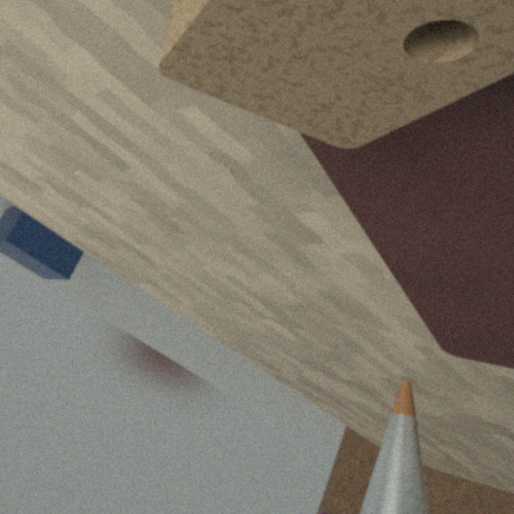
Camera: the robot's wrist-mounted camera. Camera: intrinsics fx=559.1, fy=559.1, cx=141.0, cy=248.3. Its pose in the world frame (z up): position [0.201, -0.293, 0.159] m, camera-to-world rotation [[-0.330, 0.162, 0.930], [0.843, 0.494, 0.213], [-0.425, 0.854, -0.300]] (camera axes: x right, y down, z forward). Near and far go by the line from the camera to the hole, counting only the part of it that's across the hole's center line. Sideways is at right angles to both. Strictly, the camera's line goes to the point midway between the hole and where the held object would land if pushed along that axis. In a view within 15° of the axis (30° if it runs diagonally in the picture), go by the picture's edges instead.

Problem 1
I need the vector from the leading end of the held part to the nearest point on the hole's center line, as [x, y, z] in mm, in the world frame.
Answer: [-0.4, -0.7, 0.2]
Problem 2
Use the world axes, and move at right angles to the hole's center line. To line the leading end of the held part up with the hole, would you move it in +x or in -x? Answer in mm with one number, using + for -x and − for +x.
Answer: 0.4
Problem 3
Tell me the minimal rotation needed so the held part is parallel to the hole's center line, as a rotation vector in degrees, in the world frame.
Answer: [1, 0, 0]
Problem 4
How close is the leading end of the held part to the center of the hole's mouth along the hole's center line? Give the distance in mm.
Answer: 86.8 mm
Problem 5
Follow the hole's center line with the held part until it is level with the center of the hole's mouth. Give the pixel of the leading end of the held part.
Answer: [440, 44]
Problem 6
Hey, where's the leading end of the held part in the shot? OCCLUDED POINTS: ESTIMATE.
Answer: [406, 380]
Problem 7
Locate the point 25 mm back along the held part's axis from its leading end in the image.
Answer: [396, 499]
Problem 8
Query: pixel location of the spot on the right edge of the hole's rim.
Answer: [478, 39]
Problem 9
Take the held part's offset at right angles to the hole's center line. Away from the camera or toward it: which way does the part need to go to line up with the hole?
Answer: toward
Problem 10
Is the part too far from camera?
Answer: Yes
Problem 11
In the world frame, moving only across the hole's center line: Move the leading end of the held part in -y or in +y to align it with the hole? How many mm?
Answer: -y, 0.7 mm
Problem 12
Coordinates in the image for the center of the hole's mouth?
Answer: [440, 42]
